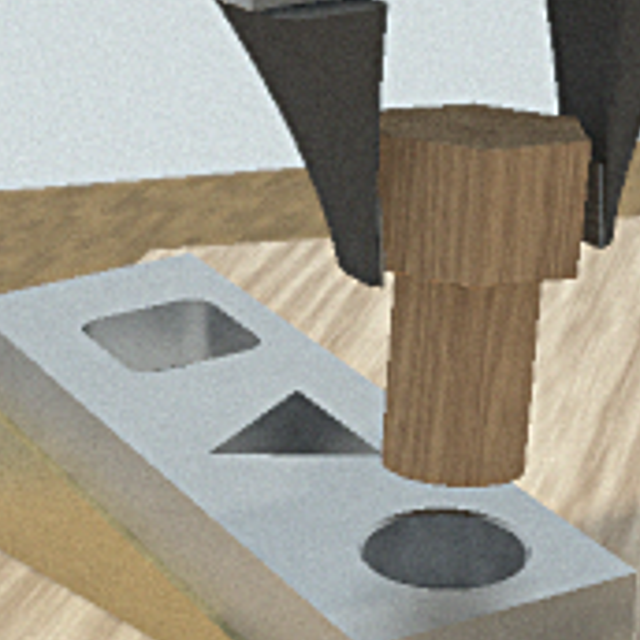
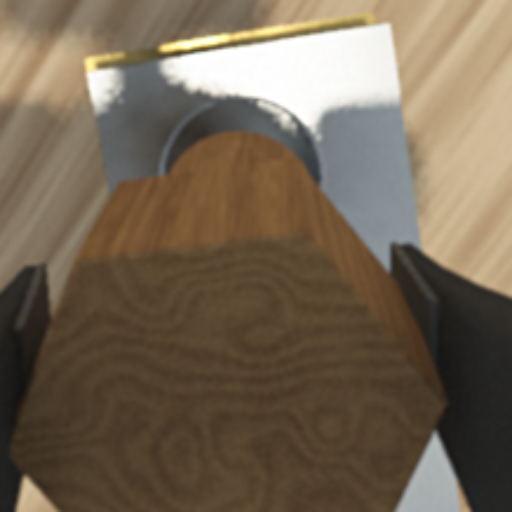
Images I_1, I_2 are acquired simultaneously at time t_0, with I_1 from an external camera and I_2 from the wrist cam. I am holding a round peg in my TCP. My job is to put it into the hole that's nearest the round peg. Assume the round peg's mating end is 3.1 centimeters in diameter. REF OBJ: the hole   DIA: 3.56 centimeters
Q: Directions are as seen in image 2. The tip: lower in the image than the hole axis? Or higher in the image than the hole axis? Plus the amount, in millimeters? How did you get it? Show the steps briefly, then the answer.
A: Tip at [239, 206], hole at [243, 179]
Gap along the axis ≈ 19.1 mm
Pushed straight in, it lands at [232, 188]
Its miss has a component of 9.0 px down in the image
Scale that way ≈ 4.43 px/mm
Offset = 9.0 / 4.43 = 2.0 mm
Answer: 2.0 mm lower
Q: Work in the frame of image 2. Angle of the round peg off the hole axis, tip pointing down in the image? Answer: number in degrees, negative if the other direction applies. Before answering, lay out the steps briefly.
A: Tip at [239, 206]
50 mm back along its center line: [229, 324]
If it were straight, that would be at [268, 283]
The difference has a component of 42.2 px down in the image
At about 7.06 px/mm, that's 42.2 / 7.06 = 6.0 mm
Its back end leans asin(6.0 / 50) = 7° that way, so its tip points up in the image
Answer: -7
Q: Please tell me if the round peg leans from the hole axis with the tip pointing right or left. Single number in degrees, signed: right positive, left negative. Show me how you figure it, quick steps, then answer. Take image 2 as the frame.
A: Tip at [239, 206]
50 mm back along its center line: [229, 324]
If it were straight, that would be at [268, 283]
The difference has a component of 38.6 px left
At about 7.18 px/mm, that's 38.6 / 7.18 = 5.4 mm
Its back end leans asin(5.4 / 50) = 6° that way, so its tip points right
Answer: 6
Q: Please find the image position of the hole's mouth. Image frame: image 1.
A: [444, 548]
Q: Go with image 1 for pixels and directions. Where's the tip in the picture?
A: [452, 464]
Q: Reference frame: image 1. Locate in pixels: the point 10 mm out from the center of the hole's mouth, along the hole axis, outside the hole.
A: [445, 507]
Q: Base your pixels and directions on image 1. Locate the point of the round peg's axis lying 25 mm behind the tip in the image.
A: [461, 353]
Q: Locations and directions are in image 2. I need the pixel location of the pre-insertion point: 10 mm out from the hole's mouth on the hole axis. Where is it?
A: [247, 187]
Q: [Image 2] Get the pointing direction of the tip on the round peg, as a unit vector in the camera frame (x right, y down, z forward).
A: [0.07, -0.18, 0.98]
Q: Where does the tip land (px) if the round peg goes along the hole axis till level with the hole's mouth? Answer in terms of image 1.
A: [450, 542]
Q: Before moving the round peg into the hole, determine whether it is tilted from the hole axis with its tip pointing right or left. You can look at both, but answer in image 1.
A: Left
